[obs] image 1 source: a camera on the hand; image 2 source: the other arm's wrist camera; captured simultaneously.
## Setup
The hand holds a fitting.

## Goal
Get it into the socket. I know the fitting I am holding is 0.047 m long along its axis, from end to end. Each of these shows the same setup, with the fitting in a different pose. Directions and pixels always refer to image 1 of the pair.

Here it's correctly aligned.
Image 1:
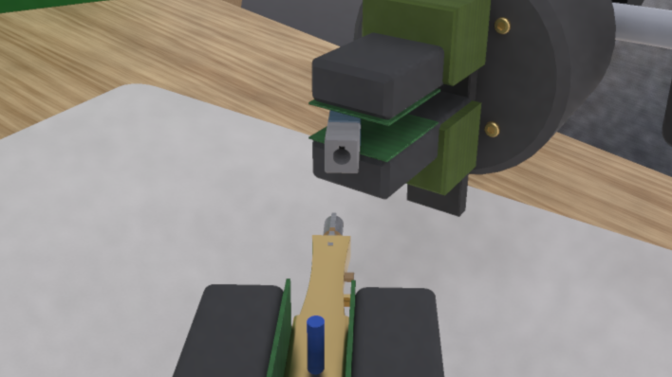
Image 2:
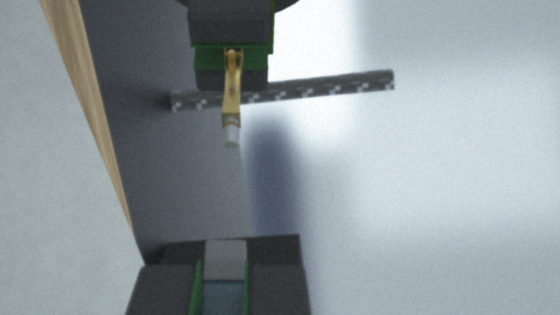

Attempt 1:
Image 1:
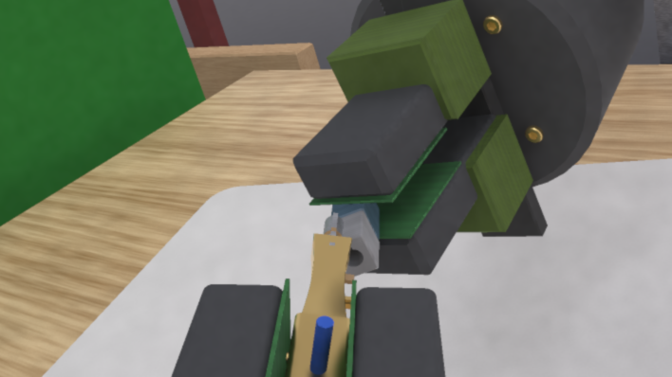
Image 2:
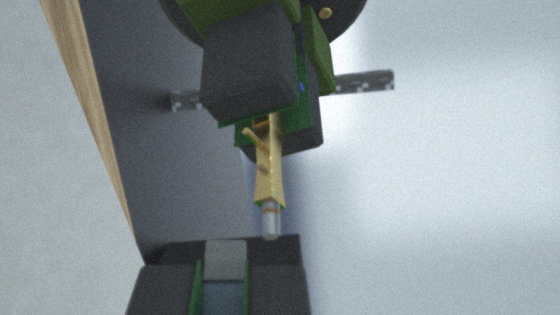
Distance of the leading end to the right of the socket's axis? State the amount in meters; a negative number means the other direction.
-0.0043
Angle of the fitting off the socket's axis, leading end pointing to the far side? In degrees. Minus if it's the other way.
0.0
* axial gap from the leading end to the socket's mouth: 0.0022 m

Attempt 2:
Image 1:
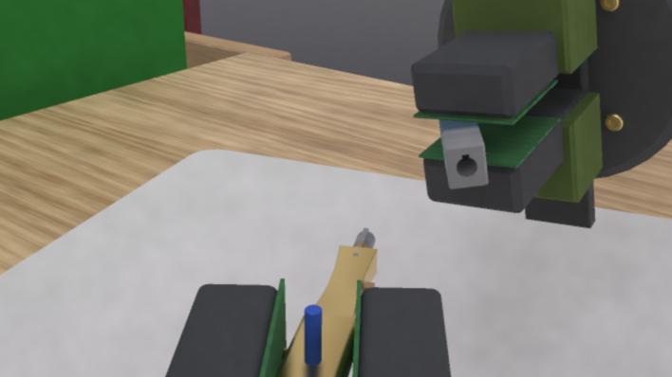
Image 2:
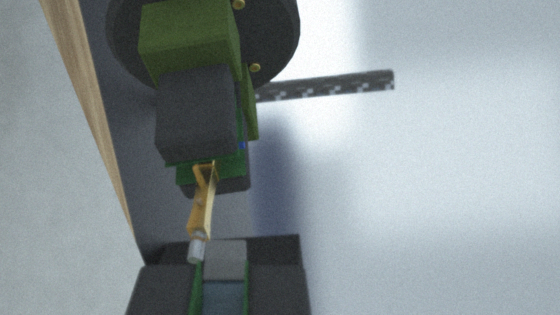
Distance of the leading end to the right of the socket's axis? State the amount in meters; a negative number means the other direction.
-0.0209
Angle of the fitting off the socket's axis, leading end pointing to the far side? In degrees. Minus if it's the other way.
2.7
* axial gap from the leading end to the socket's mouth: 0.0057 m

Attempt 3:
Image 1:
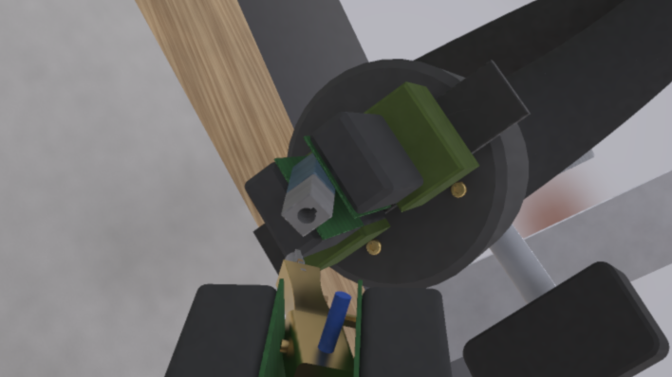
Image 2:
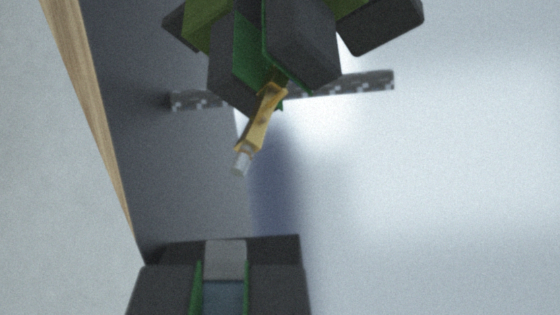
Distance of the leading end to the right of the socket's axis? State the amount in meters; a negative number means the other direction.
-0.0008
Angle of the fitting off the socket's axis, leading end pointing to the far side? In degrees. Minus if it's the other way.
16.1
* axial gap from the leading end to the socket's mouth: 0.0220 m

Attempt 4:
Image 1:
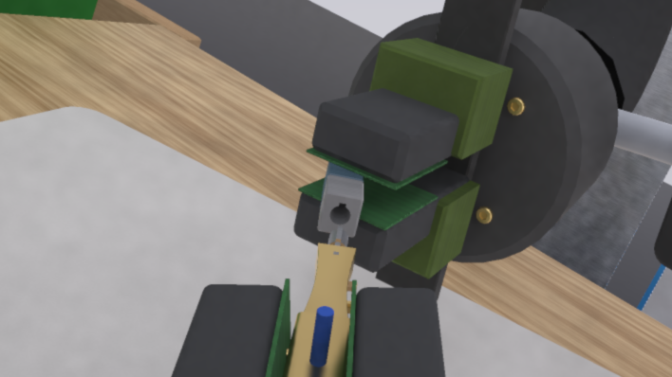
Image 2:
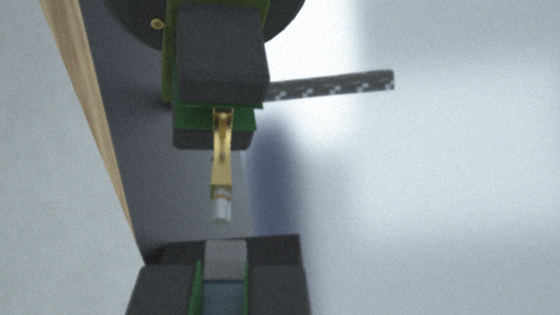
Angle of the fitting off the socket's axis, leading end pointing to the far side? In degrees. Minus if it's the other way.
-1.0
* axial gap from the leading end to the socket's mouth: 0.0062 m
